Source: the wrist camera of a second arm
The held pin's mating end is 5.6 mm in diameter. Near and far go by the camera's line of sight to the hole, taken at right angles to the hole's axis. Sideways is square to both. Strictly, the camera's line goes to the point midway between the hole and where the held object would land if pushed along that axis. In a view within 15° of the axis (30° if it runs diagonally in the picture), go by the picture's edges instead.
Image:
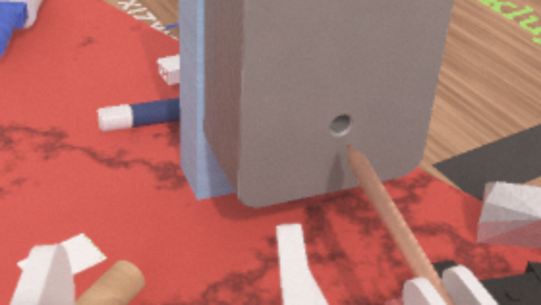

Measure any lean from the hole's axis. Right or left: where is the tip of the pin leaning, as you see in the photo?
right

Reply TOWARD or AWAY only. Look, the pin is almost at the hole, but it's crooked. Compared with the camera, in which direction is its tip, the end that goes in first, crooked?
AWAY

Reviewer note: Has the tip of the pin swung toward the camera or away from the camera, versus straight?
The tip has swung 3.1° away from the camera.

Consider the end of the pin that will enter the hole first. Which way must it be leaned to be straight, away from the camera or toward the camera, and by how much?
Toward the camera, 3.1°

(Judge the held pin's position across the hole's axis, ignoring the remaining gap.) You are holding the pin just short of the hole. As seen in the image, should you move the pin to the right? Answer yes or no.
Yes
